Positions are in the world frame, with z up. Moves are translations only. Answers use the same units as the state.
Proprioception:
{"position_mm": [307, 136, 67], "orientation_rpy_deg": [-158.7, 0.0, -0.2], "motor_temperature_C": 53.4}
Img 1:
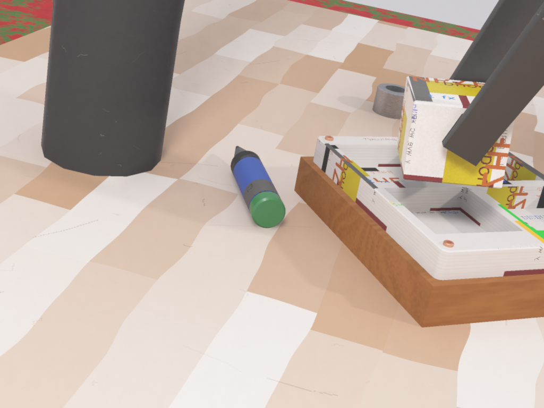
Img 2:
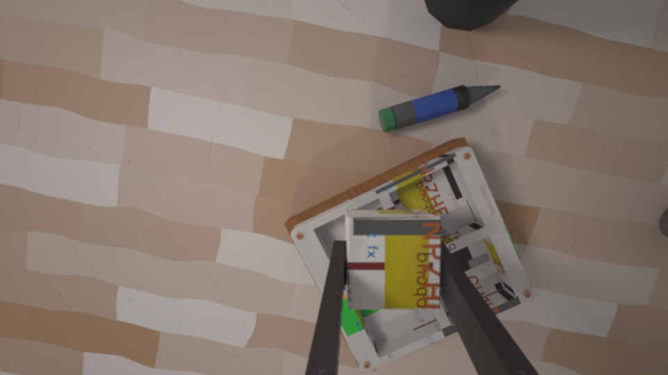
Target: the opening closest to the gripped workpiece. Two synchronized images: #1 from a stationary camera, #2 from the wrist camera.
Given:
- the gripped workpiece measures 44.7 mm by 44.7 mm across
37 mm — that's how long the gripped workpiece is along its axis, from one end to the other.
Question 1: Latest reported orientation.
[-158.7, 0.0, -0.2]
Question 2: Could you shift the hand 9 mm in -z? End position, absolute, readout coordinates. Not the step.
[307, 136, 58]
